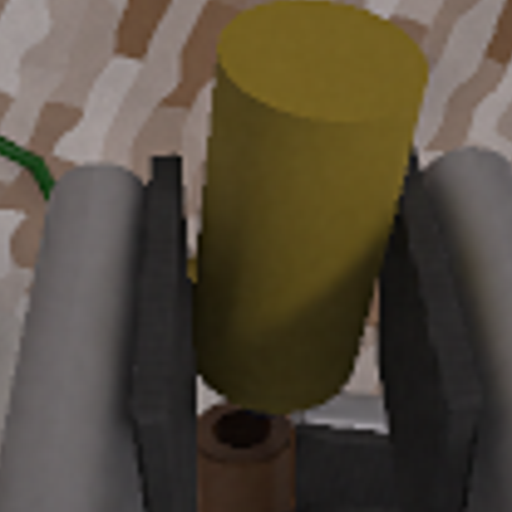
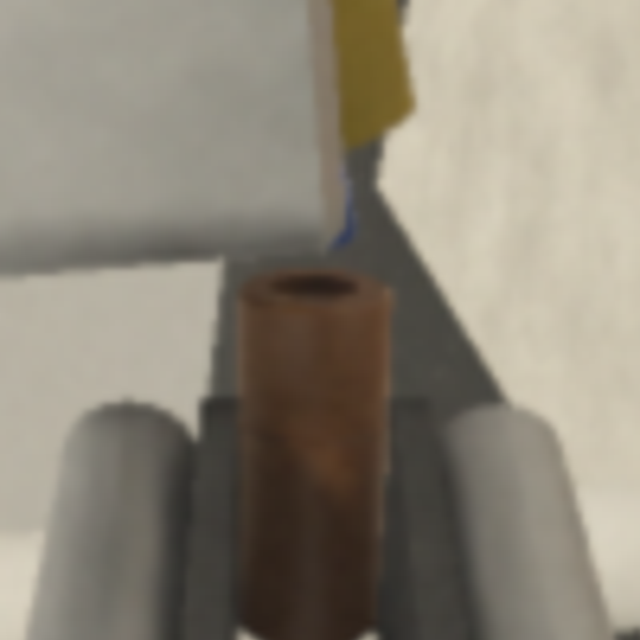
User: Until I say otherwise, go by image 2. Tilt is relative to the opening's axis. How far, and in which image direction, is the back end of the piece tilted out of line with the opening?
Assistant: 12.4° to the left

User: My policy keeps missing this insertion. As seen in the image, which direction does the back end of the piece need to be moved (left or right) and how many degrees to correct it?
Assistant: Right, 12.4 degrees

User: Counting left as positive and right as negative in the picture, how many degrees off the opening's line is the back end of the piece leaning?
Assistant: 12.4°

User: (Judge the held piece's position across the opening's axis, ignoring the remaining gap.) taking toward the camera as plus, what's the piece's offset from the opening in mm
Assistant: +2 mm

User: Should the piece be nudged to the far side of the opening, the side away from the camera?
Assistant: Yes

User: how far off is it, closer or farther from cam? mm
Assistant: closer, 2 mm

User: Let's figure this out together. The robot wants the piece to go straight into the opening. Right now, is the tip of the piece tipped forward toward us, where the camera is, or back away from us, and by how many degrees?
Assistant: Back away from us, 8.2 degrees.
